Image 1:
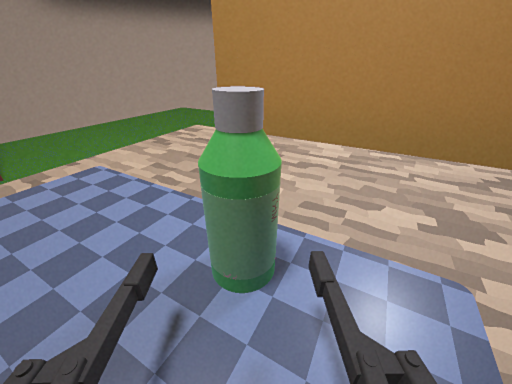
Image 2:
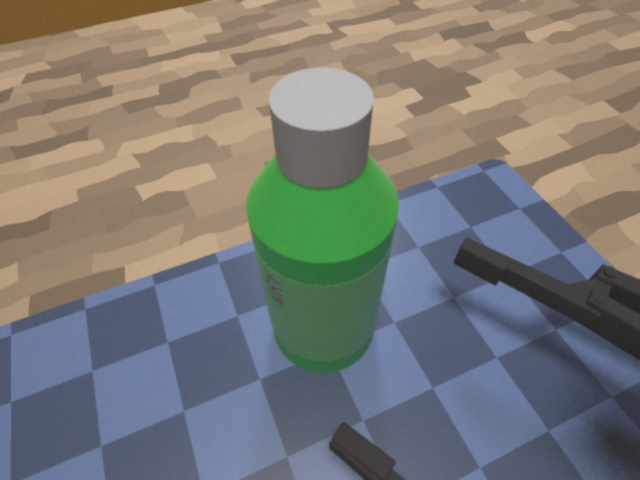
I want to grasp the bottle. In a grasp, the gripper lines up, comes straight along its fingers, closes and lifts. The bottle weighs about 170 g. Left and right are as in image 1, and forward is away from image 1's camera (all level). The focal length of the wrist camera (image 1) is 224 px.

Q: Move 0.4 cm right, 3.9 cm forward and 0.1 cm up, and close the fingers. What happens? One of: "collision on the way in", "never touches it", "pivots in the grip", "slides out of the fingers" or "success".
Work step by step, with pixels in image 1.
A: Open fingertips: (182, 218) and (303, 217)
Their height above the table: 5.2 cm
Way in: clear.
The fingers overlap it by 2.2 cm from their tips.
Width at the pads: 5.0 cm
Once gripped, the pads press on it about 10° from head-on.
Weight: about 170 g
Center of mass: (241, 209)
The pads can hold that.
Answer: success

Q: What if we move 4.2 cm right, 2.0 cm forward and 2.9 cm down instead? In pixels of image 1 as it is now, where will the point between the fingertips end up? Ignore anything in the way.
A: (297, 268)

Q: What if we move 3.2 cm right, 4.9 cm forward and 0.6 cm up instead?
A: (282, 204)
